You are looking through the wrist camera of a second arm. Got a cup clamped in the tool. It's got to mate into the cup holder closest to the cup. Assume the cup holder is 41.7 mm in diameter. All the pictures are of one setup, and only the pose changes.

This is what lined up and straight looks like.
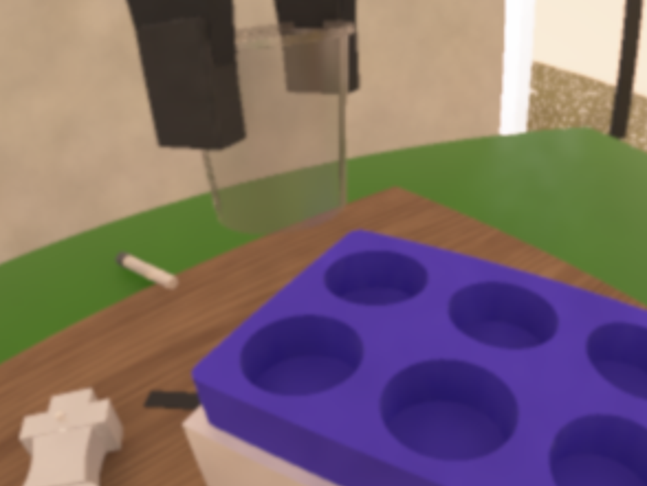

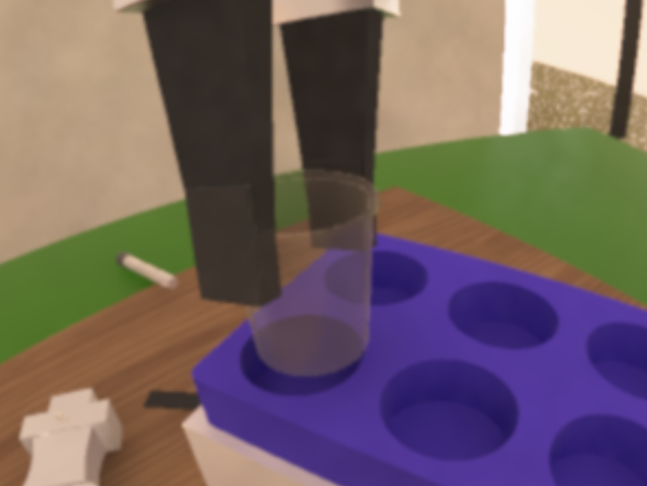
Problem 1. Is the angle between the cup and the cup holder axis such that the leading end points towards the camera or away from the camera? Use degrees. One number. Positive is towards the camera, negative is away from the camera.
0
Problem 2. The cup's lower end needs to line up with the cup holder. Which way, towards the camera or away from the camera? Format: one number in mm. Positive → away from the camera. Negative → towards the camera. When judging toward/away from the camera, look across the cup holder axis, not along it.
3.6
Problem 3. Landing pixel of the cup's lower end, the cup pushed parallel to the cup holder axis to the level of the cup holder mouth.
(314, 357)

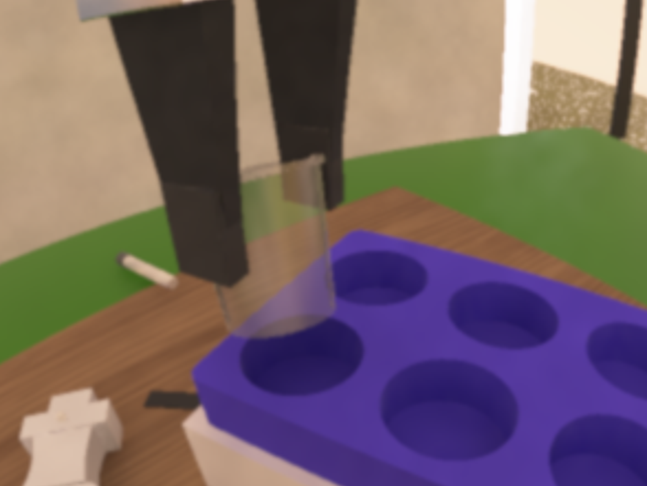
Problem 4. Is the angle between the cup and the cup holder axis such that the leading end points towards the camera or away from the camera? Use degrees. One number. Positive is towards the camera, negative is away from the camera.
17
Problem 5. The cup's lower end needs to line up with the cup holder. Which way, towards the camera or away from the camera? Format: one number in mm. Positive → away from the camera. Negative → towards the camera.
-4.1
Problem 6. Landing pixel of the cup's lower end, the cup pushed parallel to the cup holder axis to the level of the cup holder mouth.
(286, 346)

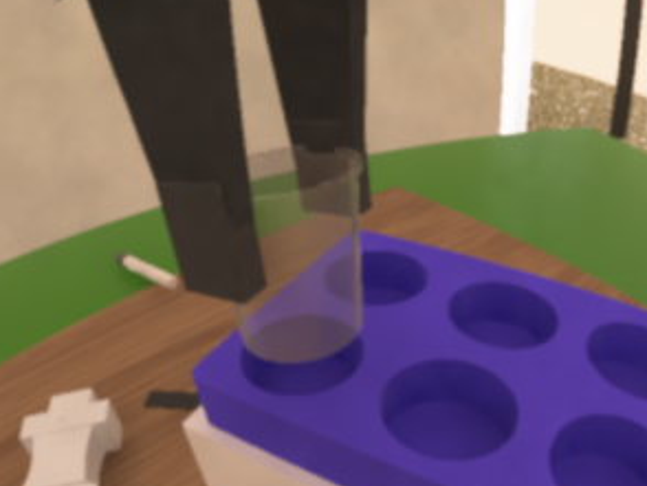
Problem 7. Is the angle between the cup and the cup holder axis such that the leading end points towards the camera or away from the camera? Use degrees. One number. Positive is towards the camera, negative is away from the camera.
4
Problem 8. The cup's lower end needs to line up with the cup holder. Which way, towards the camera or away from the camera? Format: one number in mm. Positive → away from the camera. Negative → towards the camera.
10.7
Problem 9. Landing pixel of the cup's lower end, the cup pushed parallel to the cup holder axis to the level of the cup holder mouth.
(308, 372)

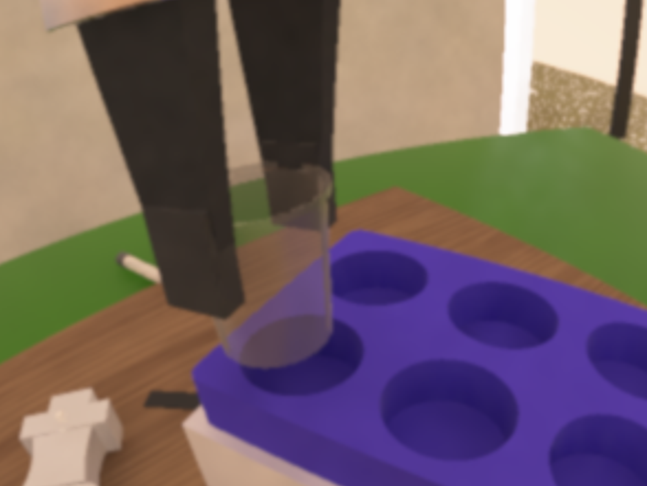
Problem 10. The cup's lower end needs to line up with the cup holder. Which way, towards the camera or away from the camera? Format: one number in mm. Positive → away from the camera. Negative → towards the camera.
1.5
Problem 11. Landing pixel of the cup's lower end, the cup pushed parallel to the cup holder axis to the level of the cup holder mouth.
(281, 357)

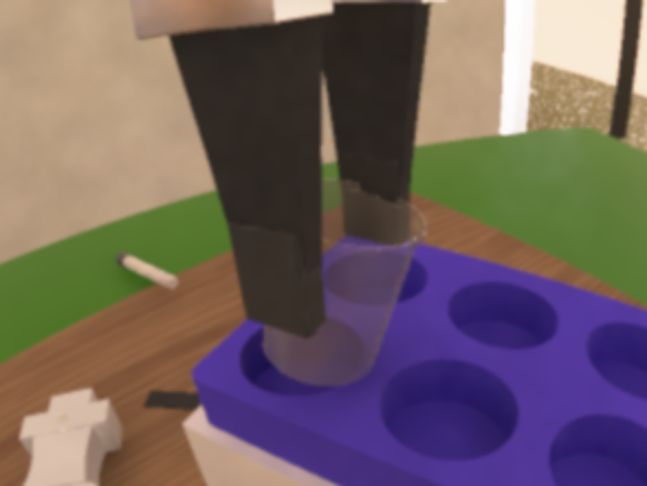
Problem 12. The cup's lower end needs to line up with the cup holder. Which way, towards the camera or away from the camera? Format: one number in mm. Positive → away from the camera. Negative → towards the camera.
6.3
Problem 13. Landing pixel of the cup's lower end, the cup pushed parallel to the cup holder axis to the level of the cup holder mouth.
(321, 361)

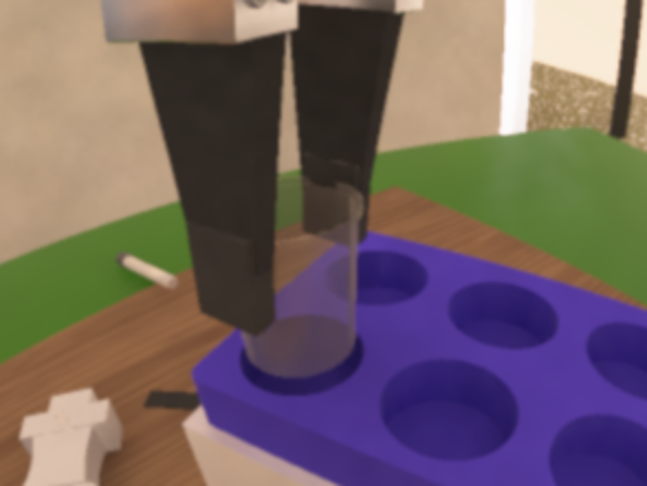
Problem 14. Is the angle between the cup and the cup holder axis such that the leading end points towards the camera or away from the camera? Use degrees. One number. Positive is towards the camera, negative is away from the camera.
0
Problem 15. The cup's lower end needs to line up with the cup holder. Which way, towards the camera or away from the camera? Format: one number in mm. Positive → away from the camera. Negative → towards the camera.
0.0
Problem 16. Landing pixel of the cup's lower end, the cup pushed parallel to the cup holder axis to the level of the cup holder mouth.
(301, 351)

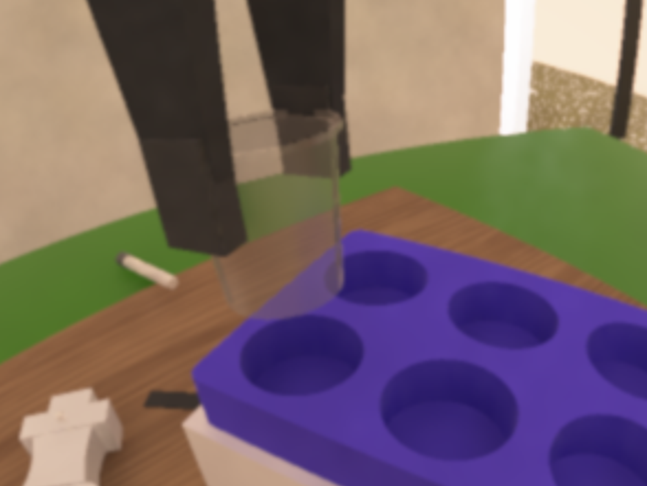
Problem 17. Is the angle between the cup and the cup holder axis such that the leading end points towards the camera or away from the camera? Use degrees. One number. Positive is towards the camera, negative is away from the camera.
2
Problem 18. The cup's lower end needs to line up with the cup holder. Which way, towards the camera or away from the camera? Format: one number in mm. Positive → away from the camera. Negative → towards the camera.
1.1
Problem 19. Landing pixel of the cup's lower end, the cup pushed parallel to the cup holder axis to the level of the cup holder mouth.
(293, 355)
